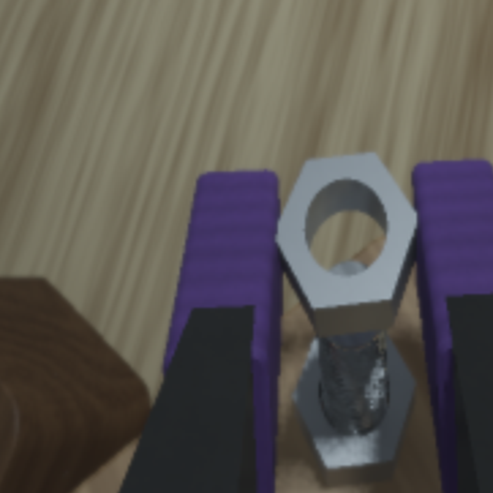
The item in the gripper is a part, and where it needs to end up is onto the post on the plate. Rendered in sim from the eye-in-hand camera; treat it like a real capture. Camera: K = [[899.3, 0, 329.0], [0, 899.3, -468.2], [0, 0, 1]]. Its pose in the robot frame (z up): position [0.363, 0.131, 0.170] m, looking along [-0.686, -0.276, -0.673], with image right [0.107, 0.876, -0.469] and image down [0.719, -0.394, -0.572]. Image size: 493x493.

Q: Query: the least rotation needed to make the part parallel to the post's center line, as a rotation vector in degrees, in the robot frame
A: [-2, 0, -1]
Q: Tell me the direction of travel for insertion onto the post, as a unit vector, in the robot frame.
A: [0.29, -0.45, -0.84]
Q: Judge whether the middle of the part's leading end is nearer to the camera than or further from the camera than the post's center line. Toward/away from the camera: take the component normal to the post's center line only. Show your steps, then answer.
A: Leading end at [349, 256], post at [350, 302]
Gap along the axis ≈ 5.8 mm
Pushed straight on, it lands at [350, 282]
Its miss has a component of 20.2 px further from the camera
Scale that way ≈ 11.46 px/mm
Offset = 20.2 / 11.46 = 1.8 mm
Final answer: Further
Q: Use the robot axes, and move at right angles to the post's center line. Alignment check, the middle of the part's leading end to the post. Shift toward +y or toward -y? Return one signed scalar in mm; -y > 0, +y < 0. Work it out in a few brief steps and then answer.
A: Move to the right ≈ -0.1 mm, along [0.07, 0.89, -0.45]
Move further from the camera ≈ -1.8 mm, along [-0.95, -0.07, -0.29]
y: -0.1 × 0.89 + -1.8 × -0.07 = 0.0 mm
Final answer: 0.0
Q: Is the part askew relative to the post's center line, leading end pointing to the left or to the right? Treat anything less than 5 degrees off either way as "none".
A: none
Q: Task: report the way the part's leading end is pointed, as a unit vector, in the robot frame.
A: [0.29, -0.42, -0.86]
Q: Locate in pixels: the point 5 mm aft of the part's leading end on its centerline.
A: [347, 234]
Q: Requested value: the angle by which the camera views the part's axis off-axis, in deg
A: 22 degrees
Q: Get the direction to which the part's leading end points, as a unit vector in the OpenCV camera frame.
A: [0.07, 0.87, 0.50]
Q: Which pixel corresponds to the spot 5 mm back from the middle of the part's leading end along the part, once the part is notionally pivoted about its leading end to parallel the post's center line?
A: [349, 233]
